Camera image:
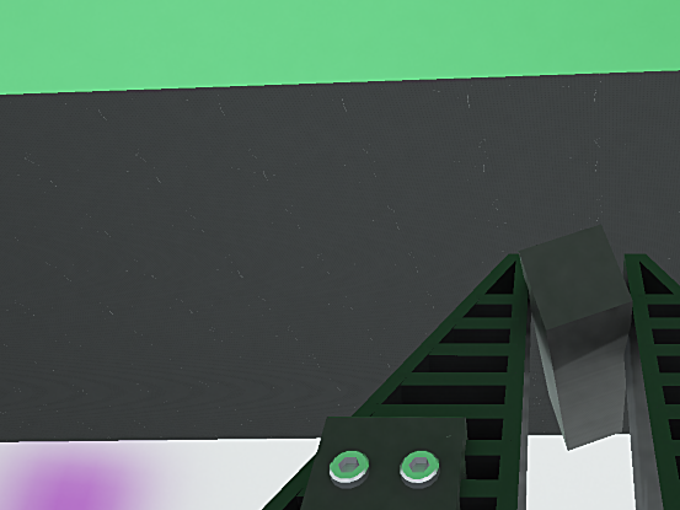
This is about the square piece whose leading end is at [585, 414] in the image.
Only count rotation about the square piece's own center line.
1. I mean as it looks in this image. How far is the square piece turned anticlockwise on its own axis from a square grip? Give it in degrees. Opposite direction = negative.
19
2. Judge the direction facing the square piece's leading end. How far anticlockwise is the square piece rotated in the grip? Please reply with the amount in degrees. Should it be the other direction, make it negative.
-19
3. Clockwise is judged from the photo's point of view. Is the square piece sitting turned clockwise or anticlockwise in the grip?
Anticlockwise
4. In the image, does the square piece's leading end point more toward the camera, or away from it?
Away
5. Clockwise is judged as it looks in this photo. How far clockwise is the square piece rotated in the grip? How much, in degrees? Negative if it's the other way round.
-19
